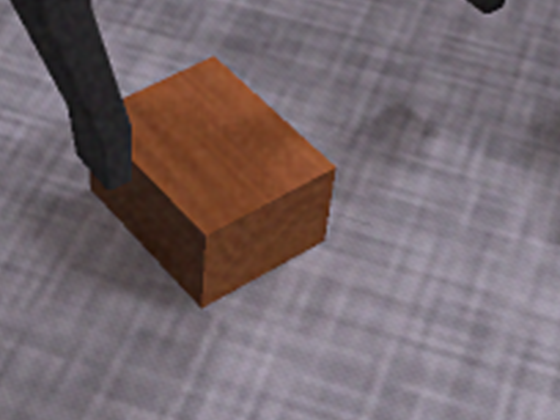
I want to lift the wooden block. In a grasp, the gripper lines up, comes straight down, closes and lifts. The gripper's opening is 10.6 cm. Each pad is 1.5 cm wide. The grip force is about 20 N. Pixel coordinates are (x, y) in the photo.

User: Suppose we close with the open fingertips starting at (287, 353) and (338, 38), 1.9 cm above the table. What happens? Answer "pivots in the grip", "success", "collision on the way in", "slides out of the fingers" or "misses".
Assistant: slides out of the fingers
